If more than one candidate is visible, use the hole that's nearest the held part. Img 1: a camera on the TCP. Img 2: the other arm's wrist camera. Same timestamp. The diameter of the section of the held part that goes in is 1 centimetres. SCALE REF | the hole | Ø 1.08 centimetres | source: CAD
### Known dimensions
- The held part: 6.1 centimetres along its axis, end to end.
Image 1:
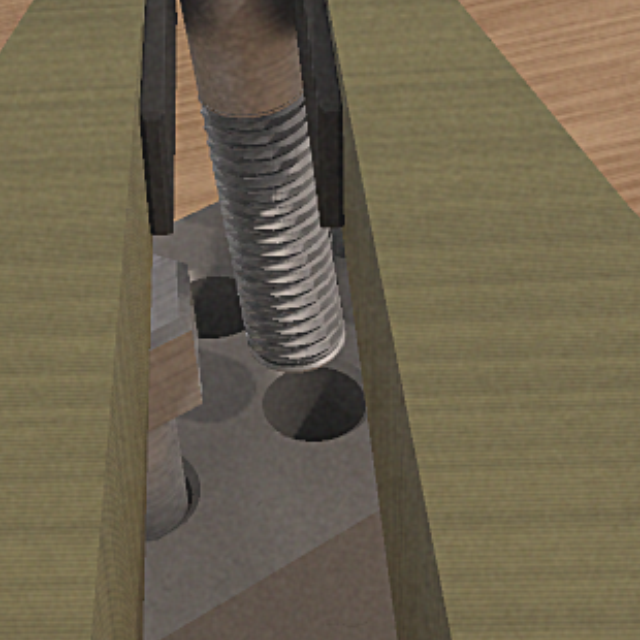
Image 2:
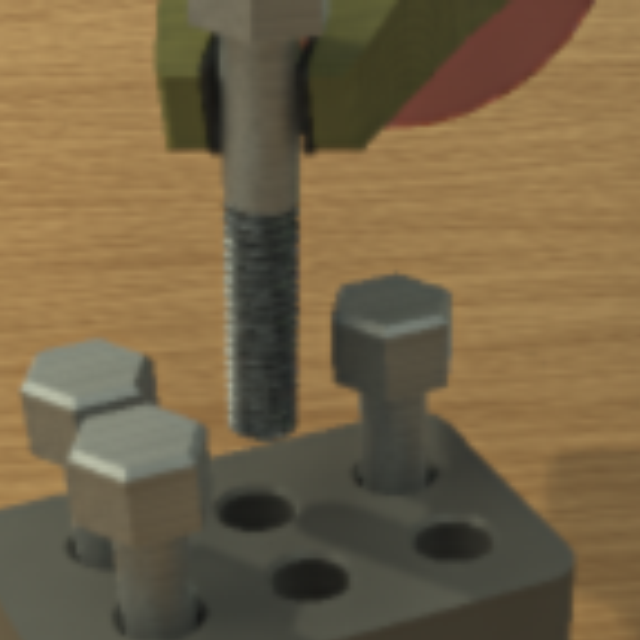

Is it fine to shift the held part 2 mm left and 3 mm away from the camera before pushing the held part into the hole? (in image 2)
Not yet. That move goes the wrong way. Tilt the held part's top 3.6° left, pivoting on its tip. Shift the held part 2 mm left and 3 mm toward the camera. Then slide it straight in.
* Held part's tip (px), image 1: (296, 339)
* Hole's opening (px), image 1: (313, 396)
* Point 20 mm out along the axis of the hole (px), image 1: (300, 246)
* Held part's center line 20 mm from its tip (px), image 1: (268, 179)
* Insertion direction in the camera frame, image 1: [0.13, 0.86, 0.50]
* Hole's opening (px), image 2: (256, 507)
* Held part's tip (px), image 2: (263, 424)
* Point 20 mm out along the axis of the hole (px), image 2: (245, 371)
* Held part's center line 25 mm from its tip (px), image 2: (261, 241)
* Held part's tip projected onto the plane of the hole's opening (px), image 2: (268, 496)
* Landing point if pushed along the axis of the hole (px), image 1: (304, 419)
